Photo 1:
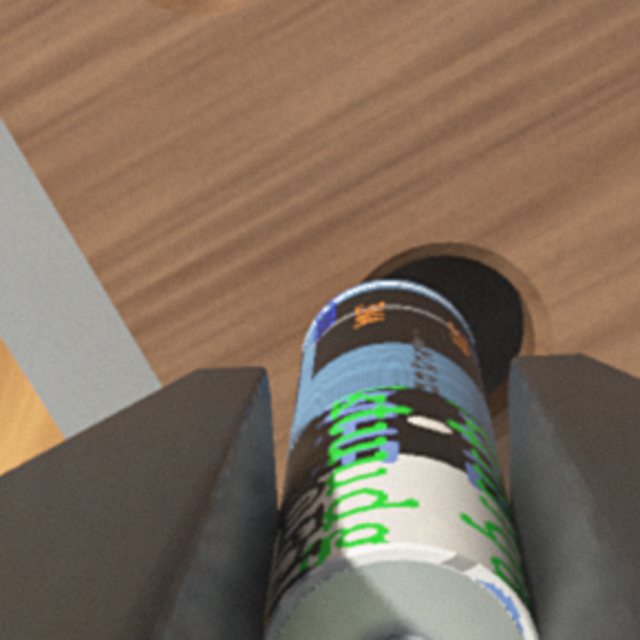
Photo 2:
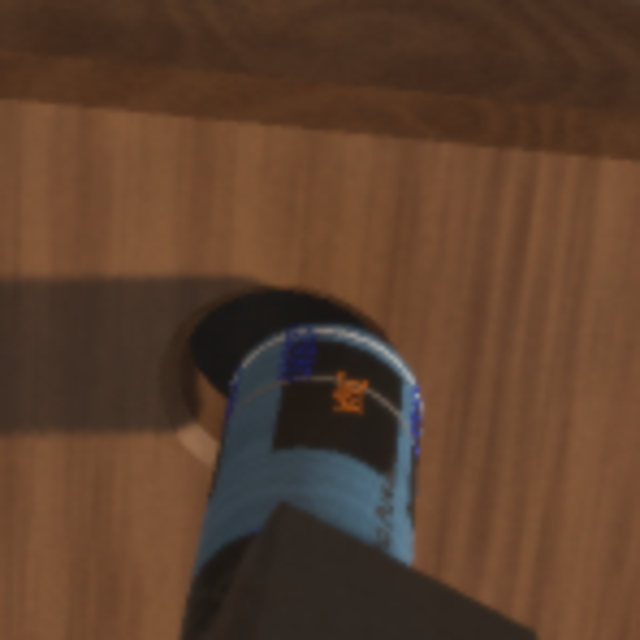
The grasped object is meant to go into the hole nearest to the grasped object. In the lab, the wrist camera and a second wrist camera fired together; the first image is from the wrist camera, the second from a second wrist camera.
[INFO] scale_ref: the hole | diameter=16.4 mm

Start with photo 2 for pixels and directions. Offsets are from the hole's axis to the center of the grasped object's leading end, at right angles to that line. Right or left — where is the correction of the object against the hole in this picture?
Left
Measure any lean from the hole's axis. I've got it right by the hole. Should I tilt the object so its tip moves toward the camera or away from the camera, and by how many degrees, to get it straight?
Tip toward the camera, 4°
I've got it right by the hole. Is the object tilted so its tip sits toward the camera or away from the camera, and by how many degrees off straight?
Tip away from the camera, 4°
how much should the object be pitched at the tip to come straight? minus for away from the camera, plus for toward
+4°
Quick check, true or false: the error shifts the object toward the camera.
True
